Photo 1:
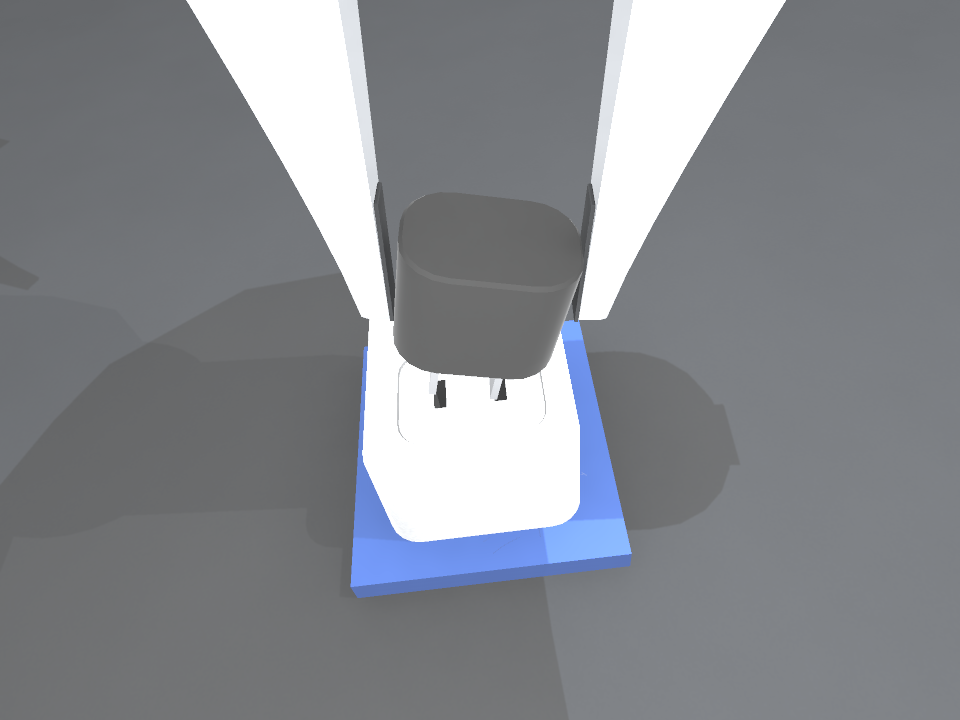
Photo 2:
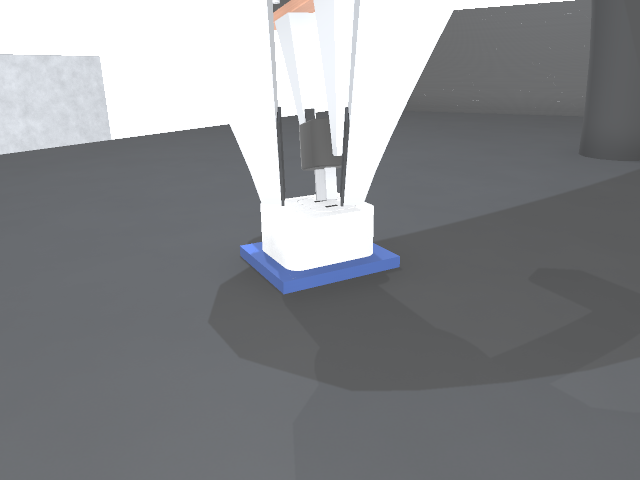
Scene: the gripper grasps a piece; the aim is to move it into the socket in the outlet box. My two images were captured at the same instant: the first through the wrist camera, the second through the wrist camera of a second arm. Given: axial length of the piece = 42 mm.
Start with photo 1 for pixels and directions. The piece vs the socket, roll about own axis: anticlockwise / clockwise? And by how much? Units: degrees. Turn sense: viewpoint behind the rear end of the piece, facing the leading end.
Clockwise, 4.3 deg

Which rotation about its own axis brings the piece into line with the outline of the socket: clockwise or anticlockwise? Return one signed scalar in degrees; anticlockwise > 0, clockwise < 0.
4.3

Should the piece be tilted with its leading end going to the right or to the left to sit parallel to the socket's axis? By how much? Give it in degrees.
Right, 13.3 deg

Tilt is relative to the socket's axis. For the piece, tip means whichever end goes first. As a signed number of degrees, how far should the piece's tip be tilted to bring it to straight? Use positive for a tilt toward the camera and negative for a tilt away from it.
+6.2°

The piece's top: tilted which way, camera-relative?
Toward the camera.
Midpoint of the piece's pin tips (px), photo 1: [463, 385]
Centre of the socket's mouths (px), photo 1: [469, 390]
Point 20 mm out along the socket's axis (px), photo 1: [456, 326]
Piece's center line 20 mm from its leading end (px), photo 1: [475, 324]
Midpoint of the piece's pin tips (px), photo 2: [326, 200]
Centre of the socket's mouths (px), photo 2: [325, 203]
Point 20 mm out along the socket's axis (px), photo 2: [325, 167]
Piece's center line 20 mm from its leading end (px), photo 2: [324, 163]
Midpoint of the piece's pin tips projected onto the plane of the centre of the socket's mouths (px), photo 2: [326, 203]
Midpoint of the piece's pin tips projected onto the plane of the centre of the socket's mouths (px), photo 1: [464, 390]

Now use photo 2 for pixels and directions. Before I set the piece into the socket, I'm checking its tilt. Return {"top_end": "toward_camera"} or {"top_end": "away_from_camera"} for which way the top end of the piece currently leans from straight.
{"top_end": "away_from_camera"}

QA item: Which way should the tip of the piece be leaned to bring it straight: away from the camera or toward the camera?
The tip should be leaned 14.3° away from the camera.
